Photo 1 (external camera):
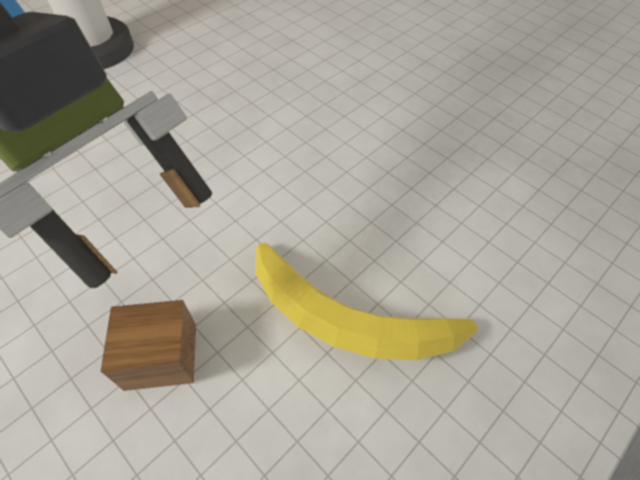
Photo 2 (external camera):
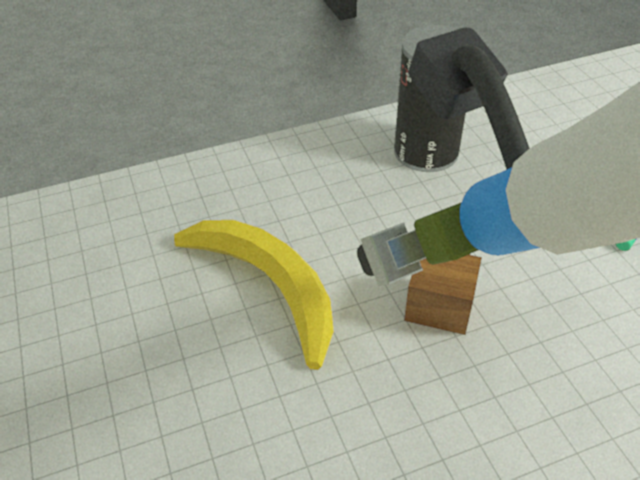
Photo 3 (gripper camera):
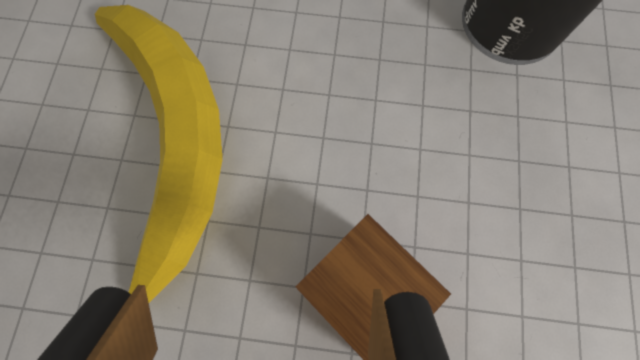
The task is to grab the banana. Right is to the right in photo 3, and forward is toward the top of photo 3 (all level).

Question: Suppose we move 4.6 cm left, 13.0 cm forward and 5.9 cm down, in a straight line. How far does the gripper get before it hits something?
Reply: All the way
